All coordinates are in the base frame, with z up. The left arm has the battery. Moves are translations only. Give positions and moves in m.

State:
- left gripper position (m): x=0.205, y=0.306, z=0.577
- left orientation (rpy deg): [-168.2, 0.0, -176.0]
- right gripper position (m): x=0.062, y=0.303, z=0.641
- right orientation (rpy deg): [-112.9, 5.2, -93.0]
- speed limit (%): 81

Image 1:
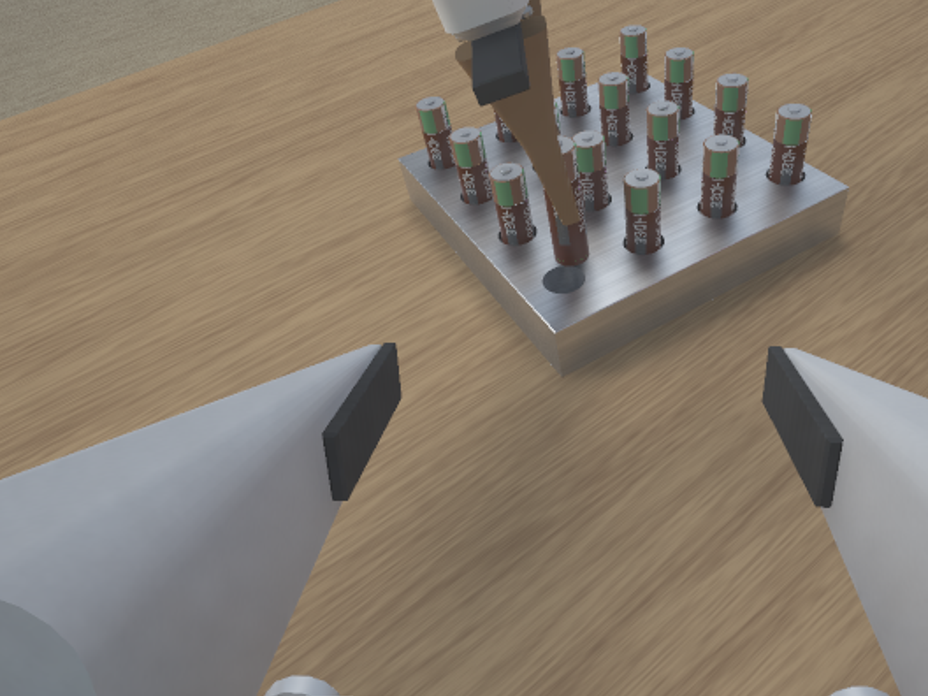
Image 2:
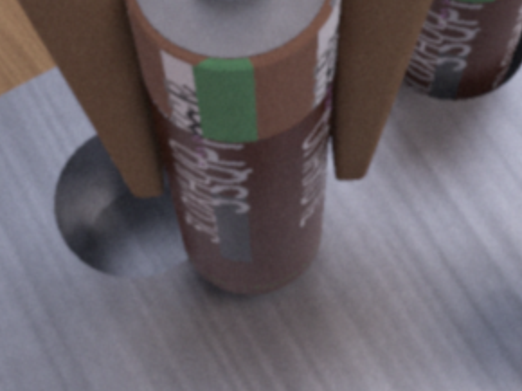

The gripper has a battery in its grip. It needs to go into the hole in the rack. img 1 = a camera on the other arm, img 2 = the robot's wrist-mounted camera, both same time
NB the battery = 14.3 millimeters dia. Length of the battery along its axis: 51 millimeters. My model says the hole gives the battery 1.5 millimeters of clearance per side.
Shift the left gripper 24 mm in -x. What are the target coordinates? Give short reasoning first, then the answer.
Now at x=0.205, y=0.306, z=0.577
Move by x=-0.024, y=0.000, z=0.000
x: 0.205 - 0.024 = 0.181
y: 0.306 + 0.000 = 0.306
z: 0.577 + 0.000 = 0.577
Answer: x=0.181, y=0.306, z=0.577
